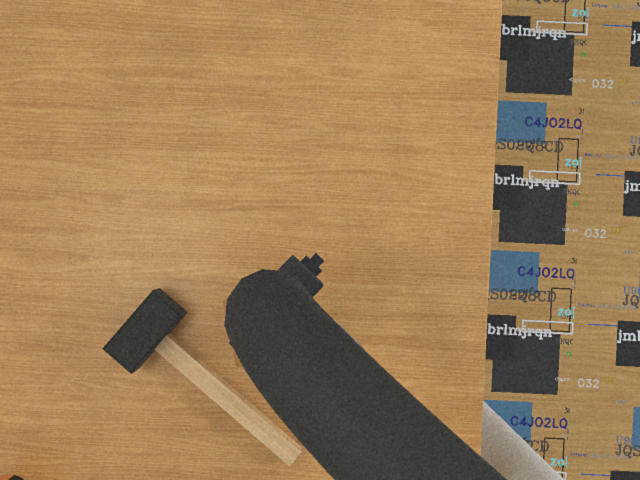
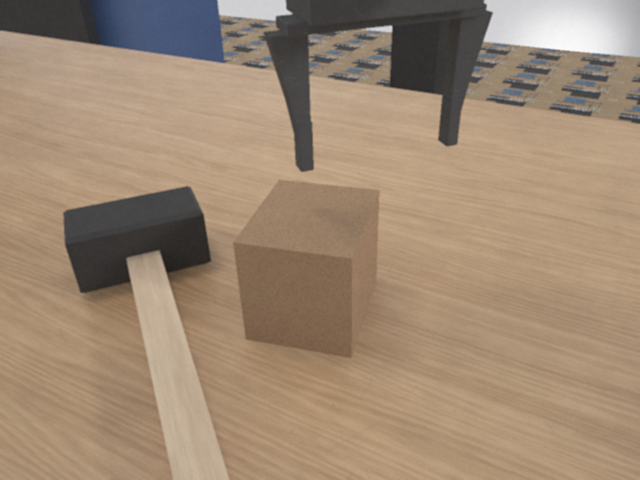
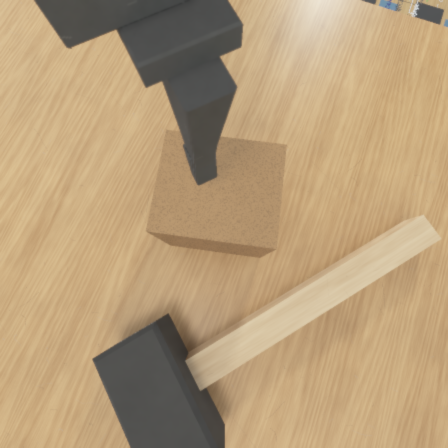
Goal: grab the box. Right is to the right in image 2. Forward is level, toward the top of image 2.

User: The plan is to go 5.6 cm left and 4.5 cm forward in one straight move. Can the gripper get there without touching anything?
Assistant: Yes
